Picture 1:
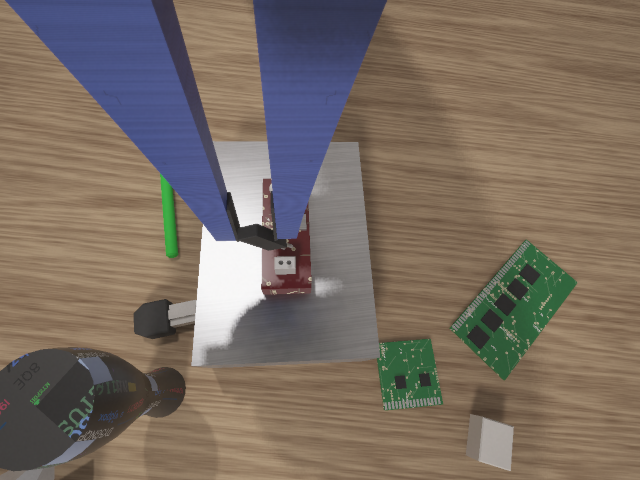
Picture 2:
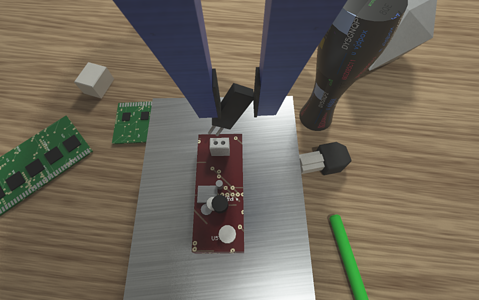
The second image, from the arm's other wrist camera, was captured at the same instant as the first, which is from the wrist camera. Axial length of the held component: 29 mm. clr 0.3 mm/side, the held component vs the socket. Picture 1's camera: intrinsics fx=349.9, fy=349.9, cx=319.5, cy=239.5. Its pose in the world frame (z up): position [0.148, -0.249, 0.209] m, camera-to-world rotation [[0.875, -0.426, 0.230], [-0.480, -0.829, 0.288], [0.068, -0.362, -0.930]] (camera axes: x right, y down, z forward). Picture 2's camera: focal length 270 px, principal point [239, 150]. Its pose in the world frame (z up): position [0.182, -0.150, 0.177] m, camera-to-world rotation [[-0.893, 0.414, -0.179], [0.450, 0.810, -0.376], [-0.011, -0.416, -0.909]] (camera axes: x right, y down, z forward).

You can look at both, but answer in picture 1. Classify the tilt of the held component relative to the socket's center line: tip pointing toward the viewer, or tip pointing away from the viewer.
away
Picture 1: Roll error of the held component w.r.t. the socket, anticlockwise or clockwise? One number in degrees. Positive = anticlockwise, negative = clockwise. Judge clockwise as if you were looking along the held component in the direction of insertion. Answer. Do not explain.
+1
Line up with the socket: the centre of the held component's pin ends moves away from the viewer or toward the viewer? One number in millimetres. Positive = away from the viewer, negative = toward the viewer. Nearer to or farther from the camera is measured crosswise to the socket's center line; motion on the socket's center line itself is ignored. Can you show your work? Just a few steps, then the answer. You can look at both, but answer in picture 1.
Picture 1: tip at [287, 247], socket at [285, 262]
Picture 2: tip at [213, 134], socket at [219, 142]
Let g be the gap along the axis, d the offset away from picture 1's camera, and s the offset to the right in picture 1
s ≈ 1.6 mm
In picture 1 it looks 6.0 mm out along the axis: 0.3 g + 0.95 d - 0.02 s = 6.0
In picture 2 it looks 4.1 mm out along the axis: 0.45 g - 0.89 d + 0.11 s = 4.1
Solving: g = 13.1 mm, d = 2.2 mm
Answer: -2.2
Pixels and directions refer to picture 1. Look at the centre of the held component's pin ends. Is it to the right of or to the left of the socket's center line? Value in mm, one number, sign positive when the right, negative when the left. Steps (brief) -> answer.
Tip at [287, 247], socket at [285, 262]
Gap along the axis ≈ 13.1 mm
Pushed straight in, it lands at [288, 257]
Its miss has a component of 3.7 px to the right
Scale that way ≈ 2.28 px/mm
Offset = 3.7 / 2.28 = 1.6 mm
Answer: +1.6
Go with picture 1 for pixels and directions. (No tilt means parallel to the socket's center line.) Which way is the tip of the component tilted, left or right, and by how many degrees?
Right, 28 degrees
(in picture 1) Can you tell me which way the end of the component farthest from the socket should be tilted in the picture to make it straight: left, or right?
Right
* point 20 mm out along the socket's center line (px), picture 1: [283, 246]
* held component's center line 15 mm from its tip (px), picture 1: [268, 240]
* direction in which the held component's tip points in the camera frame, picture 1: [0.39, 0.20, 0.90]
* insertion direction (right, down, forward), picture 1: [-0.07, 0.36, 0.93]
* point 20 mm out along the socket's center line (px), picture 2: [215, 121]
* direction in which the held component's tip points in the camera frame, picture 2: [-0.45, 0.48, 0.75]
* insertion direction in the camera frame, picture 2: [0.01, 0.42, 0.91]
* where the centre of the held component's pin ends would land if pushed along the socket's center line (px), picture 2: [215, 147]
